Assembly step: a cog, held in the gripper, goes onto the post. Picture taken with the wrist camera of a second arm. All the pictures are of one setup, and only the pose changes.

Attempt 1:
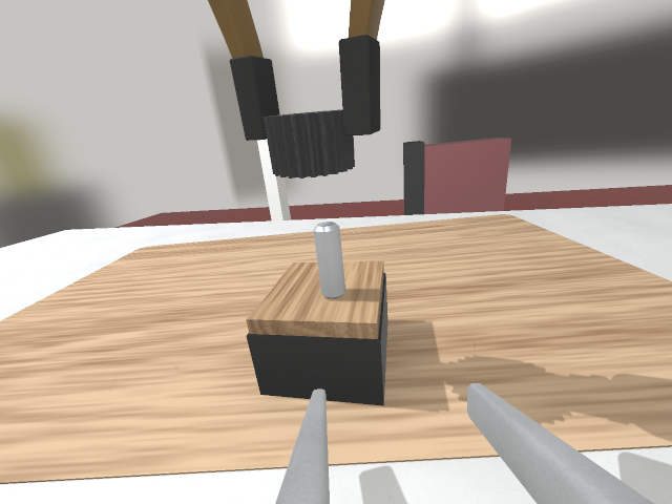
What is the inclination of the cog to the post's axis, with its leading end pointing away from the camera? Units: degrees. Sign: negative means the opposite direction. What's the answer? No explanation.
6
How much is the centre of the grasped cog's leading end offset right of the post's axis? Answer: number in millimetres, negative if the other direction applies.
-2.5
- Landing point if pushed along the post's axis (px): (321, 227)
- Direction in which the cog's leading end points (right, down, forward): [0.08, 0.89, 0.45]

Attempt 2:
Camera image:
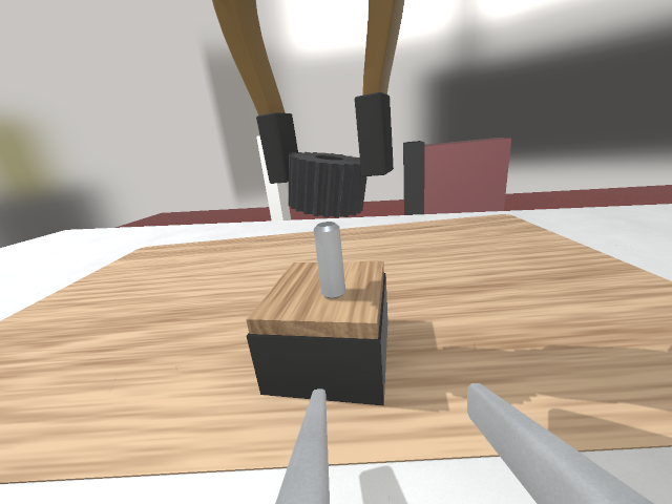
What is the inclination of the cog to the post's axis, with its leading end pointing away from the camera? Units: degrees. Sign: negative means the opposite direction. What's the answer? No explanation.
5
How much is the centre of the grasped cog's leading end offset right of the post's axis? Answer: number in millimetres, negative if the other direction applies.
0.8
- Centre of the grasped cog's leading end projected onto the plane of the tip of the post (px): (327, 222)
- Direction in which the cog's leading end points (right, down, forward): [-0.09, 0.90, 0.42]

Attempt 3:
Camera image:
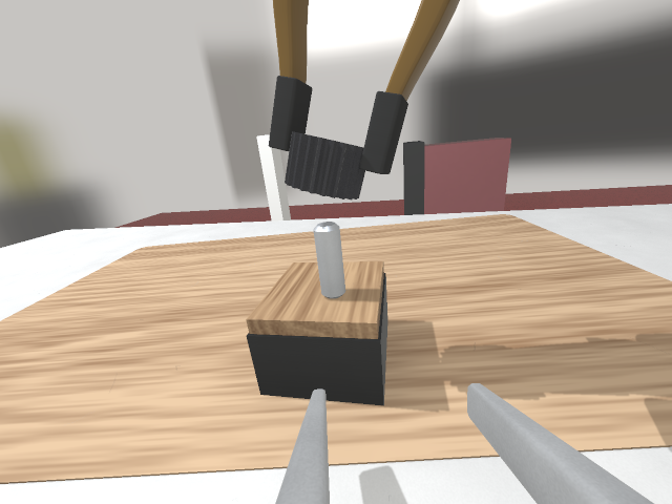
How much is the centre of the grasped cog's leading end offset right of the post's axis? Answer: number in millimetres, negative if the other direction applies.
0.1
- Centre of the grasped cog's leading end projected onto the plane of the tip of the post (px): (326, 222)
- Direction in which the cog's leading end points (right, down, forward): [-0.21, 0.92, 0.33]

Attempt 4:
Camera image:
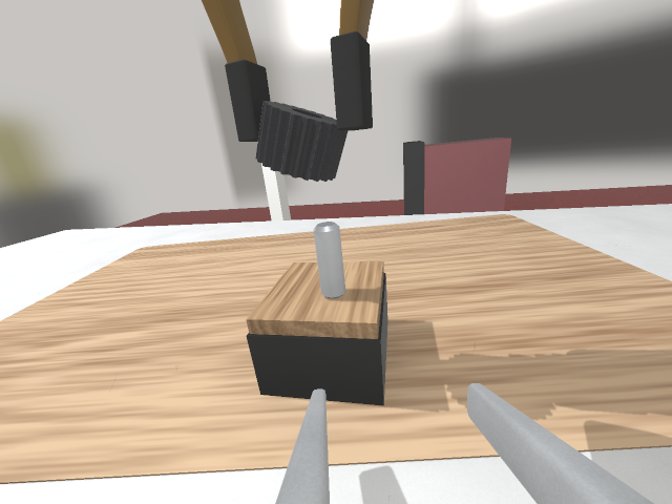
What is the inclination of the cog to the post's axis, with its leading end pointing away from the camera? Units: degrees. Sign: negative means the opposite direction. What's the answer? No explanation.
11
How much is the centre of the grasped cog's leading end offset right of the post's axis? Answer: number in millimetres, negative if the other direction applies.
-10.0
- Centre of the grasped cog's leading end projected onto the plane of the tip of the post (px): (305, 226)
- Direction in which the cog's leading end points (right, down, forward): [-0.26, 0.84, 0.47]

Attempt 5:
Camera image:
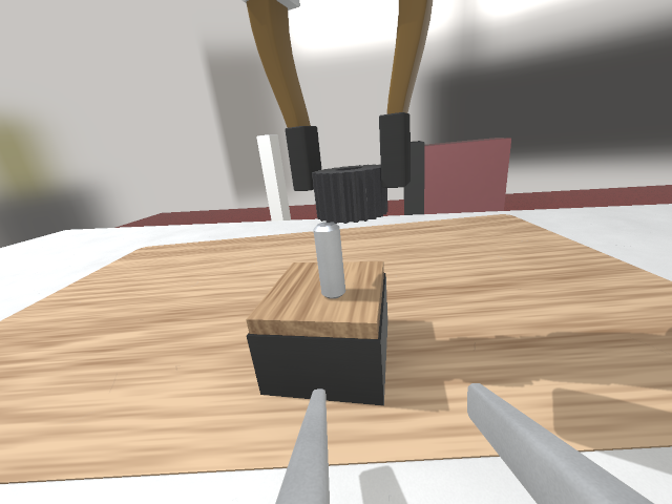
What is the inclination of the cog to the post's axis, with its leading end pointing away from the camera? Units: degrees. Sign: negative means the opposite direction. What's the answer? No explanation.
0
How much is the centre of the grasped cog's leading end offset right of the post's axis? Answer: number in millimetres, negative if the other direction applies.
13.4
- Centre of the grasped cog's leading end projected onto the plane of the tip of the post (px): (352, 217)
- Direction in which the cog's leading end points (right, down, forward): [0.10, 0.93, 0.35]

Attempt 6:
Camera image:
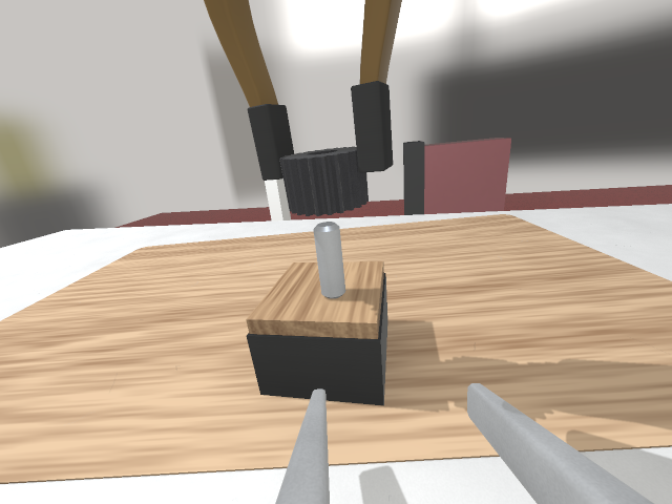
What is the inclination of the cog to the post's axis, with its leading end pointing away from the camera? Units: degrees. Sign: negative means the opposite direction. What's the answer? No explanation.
3
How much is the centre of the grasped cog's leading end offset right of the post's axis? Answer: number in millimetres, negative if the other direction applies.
2.3
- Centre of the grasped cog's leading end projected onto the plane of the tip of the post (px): (331, 227)
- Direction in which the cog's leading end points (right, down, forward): [0.12, 0.91, 0.40]

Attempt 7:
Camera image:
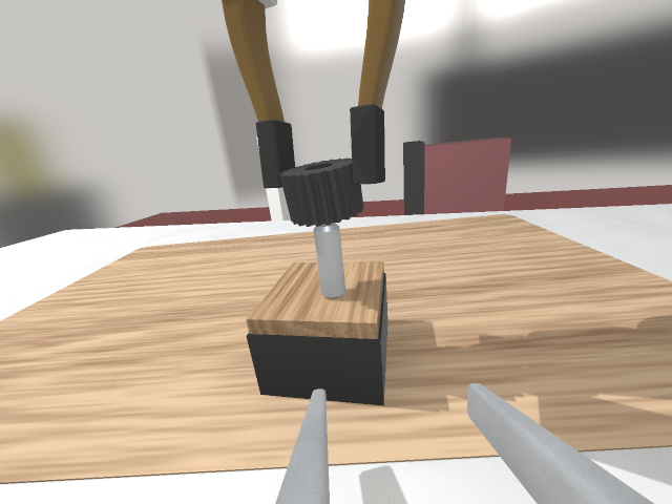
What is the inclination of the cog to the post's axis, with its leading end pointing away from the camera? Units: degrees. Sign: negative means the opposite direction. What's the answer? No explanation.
4
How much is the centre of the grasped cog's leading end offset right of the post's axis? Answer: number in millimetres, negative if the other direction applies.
1.2
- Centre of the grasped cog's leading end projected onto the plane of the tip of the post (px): (328, 222)
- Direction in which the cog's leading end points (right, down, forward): [0.17, 0.89, 0.42]
